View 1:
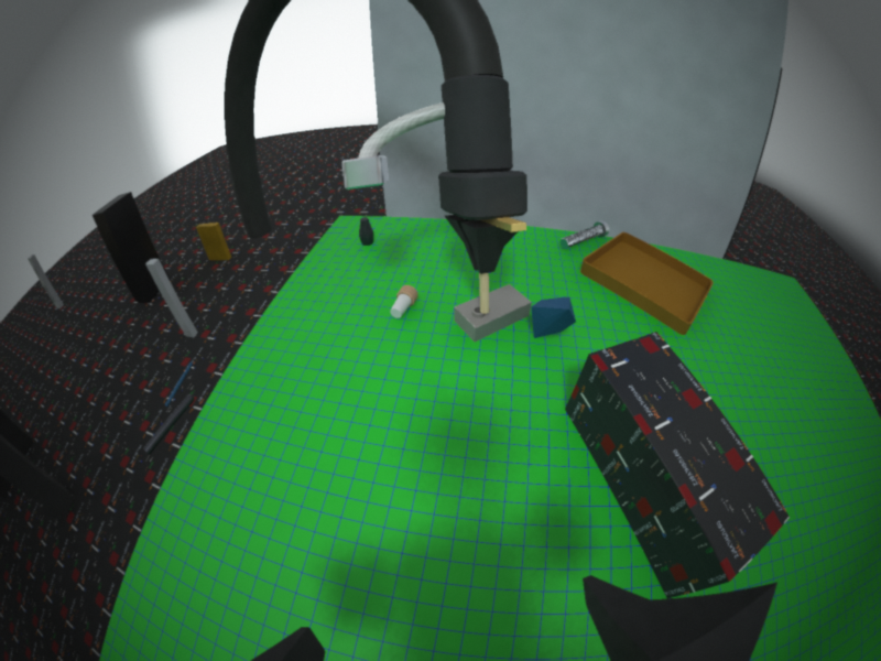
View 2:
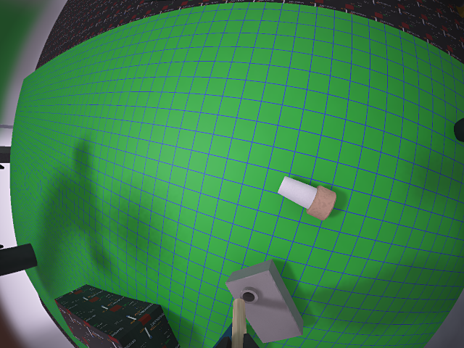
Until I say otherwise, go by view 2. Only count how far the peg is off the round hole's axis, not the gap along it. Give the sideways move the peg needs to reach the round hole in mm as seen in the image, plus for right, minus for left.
+4.6 mm
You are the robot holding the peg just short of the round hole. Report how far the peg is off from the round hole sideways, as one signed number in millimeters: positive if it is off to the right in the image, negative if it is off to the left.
-4.6 mm
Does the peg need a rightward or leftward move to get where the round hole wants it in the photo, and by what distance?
Rightward, 4.6 mm
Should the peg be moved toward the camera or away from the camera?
toward the camera
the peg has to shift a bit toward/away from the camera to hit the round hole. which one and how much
toward, 6.2 mm
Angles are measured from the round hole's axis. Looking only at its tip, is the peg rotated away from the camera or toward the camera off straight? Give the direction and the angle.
Away from the camera, 7°
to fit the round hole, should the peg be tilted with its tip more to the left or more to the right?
right
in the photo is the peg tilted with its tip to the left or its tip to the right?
left
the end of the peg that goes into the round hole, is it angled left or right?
left
